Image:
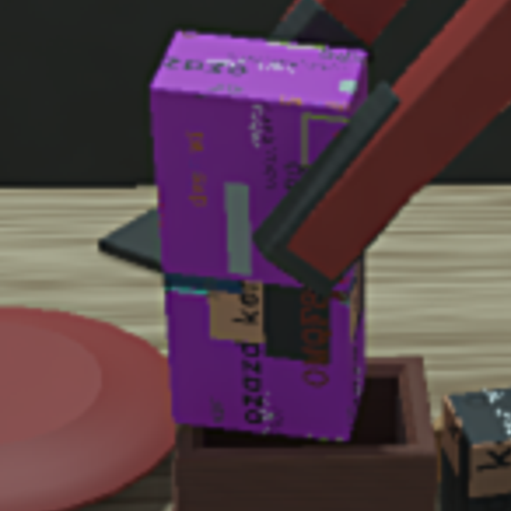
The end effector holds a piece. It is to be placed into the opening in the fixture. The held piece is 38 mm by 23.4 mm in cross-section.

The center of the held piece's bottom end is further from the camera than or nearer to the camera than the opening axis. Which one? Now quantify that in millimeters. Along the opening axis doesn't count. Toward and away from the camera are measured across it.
Nearer, 3.1 mm

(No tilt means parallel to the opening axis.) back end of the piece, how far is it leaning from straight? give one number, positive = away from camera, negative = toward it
-4°

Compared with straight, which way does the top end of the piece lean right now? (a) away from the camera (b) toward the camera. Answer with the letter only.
b

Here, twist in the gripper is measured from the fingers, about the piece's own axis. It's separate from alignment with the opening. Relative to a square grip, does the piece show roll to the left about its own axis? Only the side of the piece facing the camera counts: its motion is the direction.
Yes

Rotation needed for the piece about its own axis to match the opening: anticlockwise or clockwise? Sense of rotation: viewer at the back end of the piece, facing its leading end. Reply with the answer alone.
Anticlockwise

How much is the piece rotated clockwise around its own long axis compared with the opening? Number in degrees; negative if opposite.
12

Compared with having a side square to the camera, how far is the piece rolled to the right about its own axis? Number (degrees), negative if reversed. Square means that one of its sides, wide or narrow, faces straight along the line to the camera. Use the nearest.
-12
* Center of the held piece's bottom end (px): (270, 401)
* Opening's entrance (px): (303, 405)
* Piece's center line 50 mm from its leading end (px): (264, 201)
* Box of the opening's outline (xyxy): [202, 368, 408, 443]
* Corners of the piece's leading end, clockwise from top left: (197, 362), (362, 380), (346, 441), (175, 422)
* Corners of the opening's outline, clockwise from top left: (202, 371), (398, 368), (408, 440), (202, 443)
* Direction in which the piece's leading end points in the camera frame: [-0.07, 0.72, 0.69]
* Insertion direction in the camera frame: [-0.07, 0.77, 0.64]
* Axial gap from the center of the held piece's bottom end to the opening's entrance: 2.9 mm
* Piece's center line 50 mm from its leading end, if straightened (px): (265, 192)
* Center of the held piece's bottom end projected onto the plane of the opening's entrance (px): (270, 412)
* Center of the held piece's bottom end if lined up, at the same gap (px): (303, 393)
